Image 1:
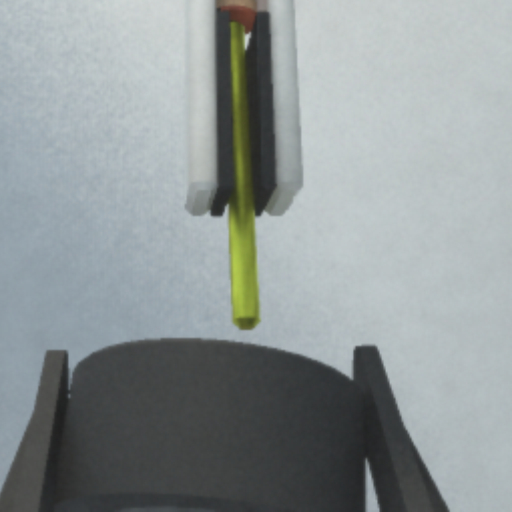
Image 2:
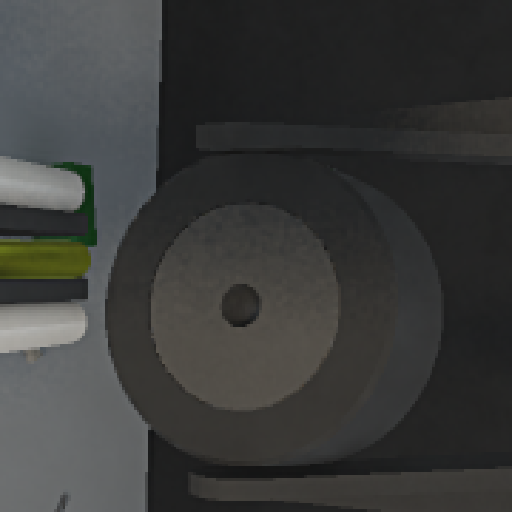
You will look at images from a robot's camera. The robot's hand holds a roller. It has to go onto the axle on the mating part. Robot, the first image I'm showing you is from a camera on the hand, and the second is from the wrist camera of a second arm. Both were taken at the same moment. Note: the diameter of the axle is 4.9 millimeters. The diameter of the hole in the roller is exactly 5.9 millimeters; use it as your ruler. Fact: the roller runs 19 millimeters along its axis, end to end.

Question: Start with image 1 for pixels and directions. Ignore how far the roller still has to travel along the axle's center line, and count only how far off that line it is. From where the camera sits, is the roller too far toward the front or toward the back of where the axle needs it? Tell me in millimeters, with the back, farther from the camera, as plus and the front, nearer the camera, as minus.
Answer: -17 mm
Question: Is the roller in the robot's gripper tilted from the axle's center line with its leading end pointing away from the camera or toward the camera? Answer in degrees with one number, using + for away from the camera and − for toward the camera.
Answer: 1
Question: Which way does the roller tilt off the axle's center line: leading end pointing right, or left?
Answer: Right
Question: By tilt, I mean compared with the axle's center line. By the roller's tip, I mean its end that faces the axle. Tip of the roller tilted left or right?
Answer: Right
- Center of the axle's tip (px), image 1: (246, 327)
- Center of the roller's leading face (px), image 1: (218, 386)
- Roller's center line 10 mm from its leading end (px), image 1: (212, 459)
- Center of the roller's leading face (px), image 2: (240, 305)
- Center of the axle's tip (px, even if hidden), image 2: (79, 259)
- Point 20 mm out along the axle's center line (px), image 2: (152, 260)
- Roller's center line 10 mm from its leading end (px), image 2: (271, 311)
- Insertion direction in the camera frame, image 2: [-0.52, 0.05, -0.85]
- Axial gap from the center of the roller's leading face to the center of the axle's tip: 14 mm
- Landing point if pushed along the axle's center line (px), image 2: (192, 308)
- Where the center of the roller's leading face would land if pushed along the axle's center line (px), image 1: (215, 292)
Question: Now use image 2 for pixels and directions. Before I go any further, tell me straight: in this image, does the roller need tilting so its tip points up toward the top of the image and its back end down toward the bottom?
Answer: No
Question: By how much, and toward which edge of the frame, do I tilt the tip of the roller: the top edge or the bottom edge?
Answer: 6° toward the bottom edge
